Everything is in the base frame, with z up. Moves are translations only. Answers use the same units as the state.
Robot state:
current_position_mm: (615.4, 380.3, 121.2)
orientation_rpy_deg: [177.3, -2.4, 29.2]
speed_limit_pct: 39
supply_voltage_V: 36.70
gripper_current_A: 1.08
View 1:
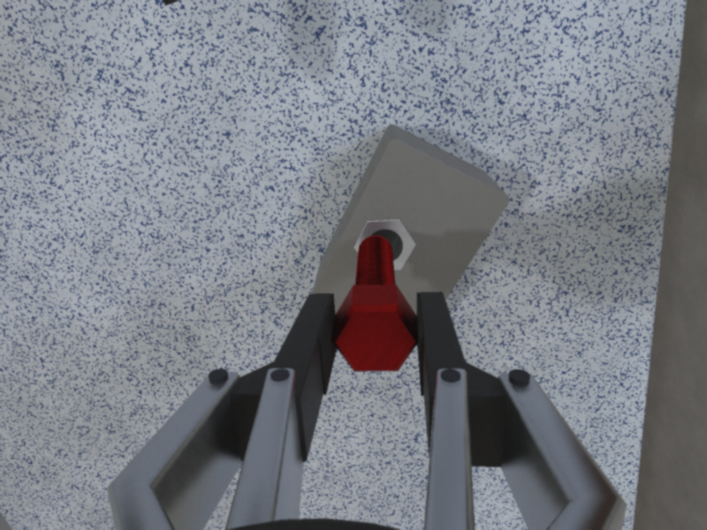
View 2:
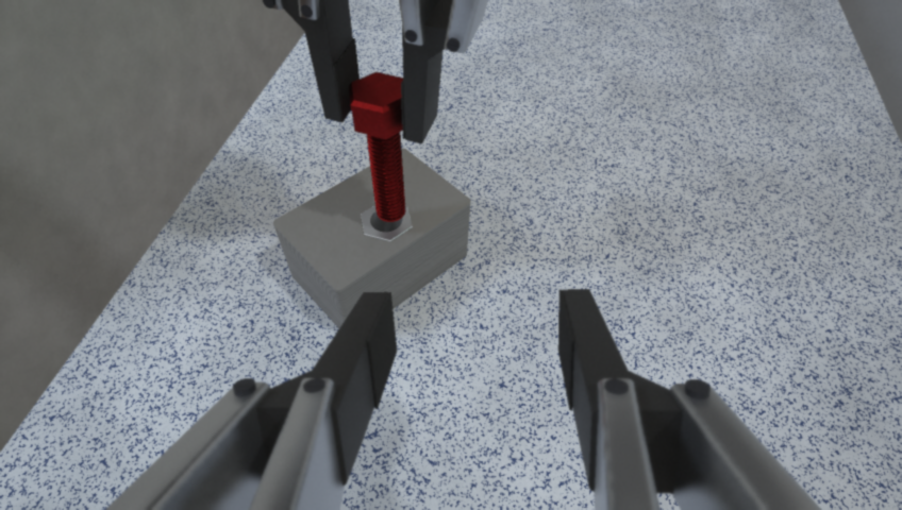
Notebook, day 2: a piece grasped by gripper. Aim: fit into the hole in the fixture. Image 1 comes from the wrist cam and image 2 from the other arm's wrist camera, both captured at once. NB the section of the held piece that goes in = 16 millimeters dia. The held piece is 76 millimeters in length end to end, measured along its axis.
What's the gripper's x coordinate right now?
615.4 mm
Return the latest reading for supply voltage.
36.70 V
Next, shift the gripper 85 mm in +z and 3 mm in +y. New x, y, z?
(615.4, 383.3, 206.2)
